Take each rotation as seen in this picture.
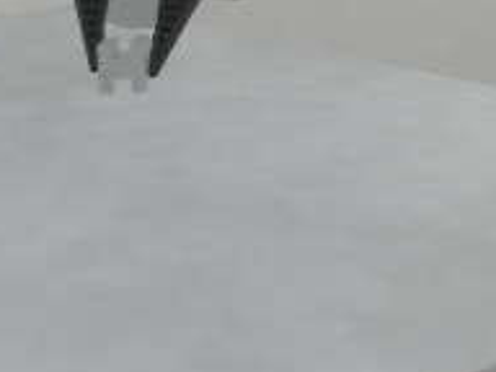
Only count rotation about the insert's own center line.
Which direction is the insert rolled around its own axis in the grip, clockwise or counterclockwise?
counterclockwise
